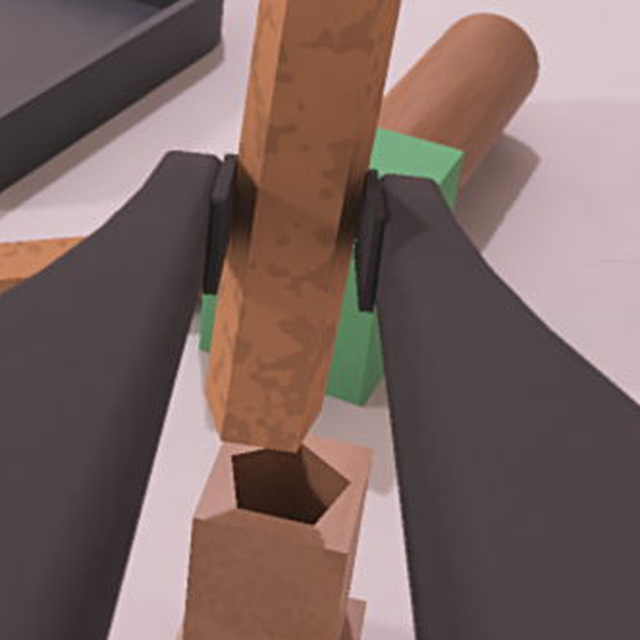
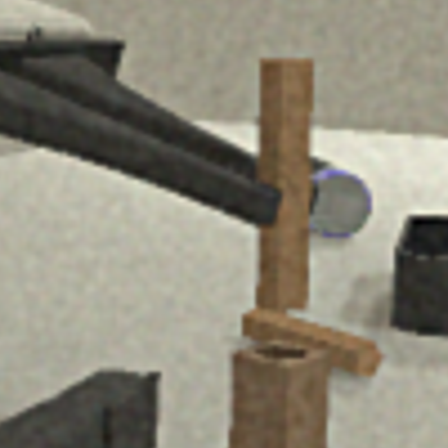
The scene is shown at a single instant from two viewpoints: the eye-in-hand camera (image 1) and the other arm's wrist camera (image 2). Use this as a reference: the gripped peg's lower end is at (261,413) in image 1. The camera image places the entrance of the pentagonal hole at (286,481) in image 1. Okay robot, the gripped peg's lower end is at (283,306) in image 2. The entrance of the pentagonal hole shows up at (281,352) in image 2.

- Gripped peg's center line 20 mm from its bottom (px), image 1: (290,240)
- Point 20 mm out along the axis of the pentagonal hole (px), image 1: (307,319)
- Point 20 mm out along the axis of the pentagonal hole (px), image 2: (285,263)
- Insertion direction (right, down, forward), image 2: [-0.06, 0.94, 0.33]
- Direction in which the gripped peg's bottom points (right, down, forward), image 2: [-0.04, 0.93, 0.36]
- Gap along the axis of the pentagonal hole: 10 mm
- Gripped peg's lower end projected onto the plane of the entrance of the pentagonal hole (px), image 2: (281,348)
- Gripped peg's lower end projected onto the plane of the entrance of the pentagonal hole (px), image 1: (253,489)
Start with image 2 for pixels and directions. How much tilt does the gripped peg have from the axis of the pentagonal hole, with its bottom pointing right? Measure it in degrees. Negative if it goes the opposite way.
1
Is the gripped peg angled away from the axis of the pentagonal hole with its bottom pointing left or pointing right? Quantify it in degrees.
Right, 1 deg
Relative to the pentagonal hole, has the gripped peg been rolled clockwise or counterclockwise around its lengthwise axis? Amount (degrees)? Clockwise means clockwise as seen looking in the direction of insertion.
Counterclockwise, 9 deg
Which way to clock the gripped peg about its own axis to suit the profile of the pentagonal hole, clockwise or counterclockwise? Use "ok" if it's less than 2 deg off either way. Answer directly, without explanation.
Clockwise
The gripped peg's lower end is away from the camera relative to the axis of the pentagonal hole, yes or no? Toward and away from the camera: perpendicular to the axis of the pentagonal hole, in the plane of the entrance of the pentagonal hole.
Yes
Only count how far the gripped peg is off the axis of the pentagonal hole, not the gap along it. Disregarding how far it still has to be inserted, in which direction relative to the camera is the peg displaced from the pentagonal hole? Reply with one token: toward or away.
away
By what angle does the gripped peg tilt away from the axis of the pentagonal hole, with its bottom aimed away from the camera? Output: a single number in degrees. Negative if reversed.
2
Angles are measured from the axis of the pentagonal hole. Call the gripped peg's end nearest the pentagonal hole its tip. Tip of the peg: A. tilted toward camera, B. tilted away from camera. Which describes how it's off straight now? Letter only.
B
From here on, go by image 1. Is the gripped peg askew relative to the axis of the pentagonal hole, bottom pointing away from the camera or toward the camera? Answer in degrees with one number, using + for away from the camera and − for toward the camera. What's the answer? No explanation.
0
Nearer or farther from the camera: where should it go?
farther
